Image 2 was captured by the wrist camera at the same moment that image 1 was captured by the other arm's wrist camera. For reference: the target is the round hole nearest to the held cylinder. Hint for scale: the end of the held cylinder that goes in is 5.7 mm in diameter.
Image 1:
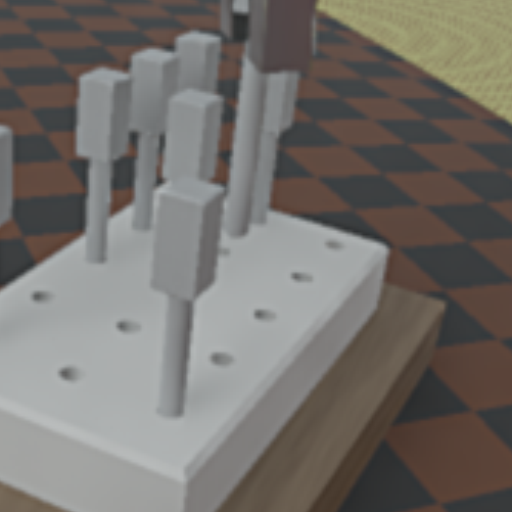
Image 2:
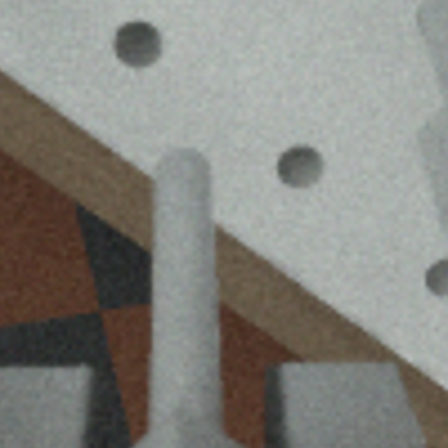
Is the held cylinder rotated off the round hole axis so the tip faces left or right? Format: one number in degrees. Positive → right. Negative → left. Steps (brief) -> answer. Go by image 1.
Tip at x=235, y=234
30 mm back along its center line: x=251, y=107
If it were straight, that would be at x=251, y=107
The difference has a component of 0.4 px left
At about 4.77 px/mm, that's 0.4 / 4.77 = 0.1 mm
Its tail end leans asin(0.1 / 30) = 0° that way
Answer: 0

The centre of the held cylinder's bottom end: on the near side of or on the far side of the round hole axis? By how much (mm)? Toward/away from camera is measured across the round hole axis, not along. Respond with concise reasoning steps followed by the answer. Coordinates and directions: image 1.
Image 1: tip at x=235, y=234, round hole at x=221, y=359
Image 2: tip at x=183, y=167, round hole at x=138, y=44
Let g be the gap along the axis, d the offset away from image 1's camera, and s the offset to the right in image 1
s ≈ -0.4 mm
In image 1 it looks 27.8 mm out along the axis: 0.85 g + 0.53 d = 27.8
In image 2 it looks 5.4 mm across the axis (right is positive): 0.98 d - 0.2 s = 5.4
Solving: g = 29.3 mm, d = 5.4 mm
Answer: Far side, 5.4 mm
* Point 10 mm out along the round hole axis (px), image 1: x=226, y=322
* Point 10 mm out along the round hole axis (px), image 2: x=135, y=79
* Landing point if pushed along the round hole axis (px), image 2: x=184, y=54
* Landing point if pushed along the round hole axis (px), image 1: x=221, y=346

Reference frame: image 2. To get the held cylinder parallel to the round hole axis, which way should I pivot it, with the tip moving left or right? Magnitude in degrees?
0°

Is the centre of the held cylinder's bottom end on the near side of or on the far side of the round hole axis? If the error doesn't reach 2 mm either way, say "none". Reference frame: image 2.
none
